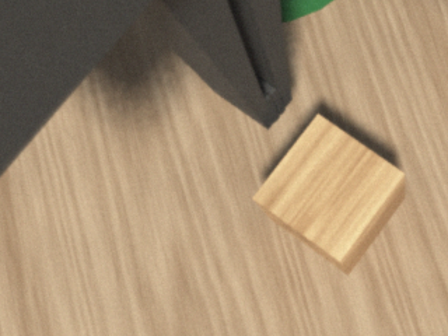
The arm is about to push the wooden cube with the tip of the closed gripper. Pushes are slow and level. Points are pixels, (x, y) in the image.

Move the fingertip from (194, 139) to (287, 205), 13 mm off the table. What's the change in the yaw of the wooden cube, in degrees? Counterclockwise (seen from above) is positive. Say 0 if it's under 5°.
14
